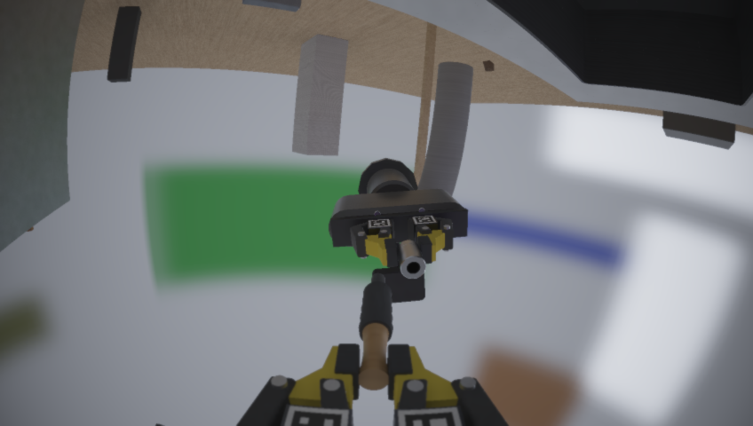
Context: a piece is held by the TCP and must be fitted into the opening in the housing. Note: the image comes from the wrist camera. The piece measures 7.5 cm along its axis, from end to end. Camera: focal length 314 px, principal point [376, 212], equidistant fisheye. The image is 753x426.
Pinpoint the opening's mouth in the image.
[413, 267]
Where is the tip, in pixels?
[378, 278]
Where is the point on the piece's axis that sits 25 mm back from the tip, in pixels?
[377, 302]
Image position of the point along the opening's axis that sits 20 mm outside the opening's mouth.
[419, 285]
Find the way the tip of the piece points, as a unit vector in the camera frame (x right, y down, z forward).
[0.02, -0.24, 0.97]
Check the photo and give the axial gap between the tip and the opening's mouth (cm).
1.33
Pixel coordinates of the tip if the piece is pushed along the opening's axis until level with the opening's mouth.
[377, 267]
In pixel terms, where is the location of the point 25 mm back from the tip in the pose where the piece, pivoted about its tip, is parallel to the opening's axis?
[380, 305]
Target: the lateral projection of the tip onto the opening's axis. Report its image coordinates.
[417, 279]
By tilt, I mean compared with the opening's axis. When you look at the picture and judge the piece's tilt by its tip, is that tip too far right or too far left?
The tip is too far right.
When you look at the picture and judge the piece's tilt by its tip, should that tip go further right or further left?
The tip should go further left.
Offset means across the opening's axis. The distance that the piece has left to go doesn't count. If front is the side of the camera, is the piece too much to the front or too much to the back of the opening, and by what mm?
Too much to the front, 5.0 mm.
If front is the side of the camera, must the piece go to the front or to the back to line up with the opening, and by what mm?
To the back, 5.0 mm.
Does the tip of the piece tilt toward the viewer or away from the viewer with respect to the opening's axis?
Away
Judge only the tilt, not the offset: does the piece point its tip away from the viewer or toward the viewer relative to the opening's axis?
Away
